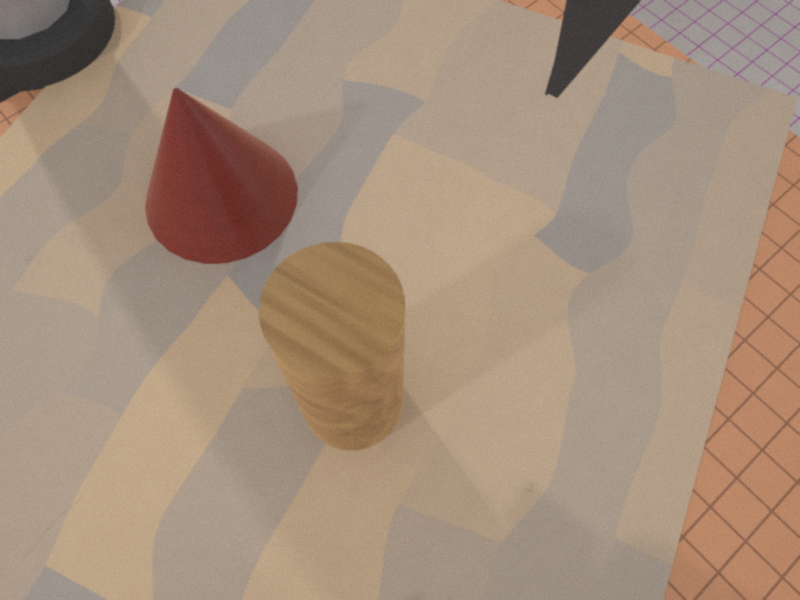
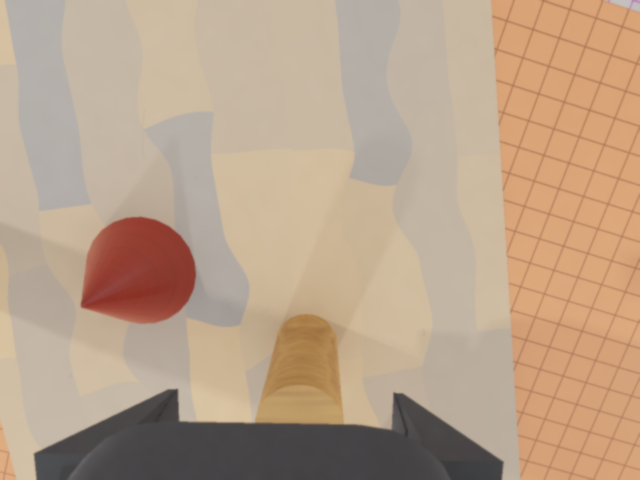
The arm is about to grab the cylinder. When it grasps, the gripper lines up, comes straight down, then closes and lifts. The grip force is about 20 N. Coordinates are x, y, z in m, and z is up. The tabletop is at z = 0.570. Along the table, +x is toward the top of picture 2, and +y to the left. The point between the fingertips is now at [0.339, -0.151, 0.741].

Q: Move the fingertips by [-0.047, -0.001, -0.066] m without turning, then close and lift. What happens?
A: The fingers miss it, and close on air.
